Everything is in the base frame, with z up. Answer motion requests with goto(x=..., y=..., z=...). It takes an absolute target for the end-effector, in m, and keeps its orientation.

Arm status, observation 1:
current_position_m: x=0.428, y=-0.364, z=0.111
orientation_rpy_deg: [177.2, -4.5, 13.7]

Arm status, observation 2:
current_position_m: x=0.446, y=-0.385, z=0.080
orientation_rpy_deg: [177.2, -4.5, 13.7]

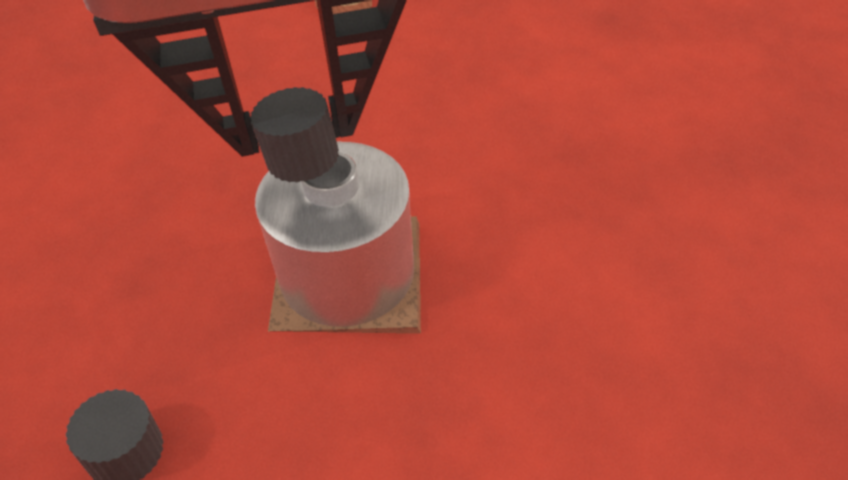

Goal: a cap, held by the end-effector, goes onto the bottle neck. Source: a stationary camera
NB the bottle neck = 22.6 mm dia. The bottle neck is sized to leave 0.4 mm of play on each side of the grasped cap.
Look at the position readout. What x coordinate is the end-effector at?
0.446

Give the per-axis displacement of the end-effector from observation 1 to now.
x=0.018, y=-0.021, z=-0.031

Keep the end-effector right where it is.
goto(x=0.446, y=-0.385, z=0.080)
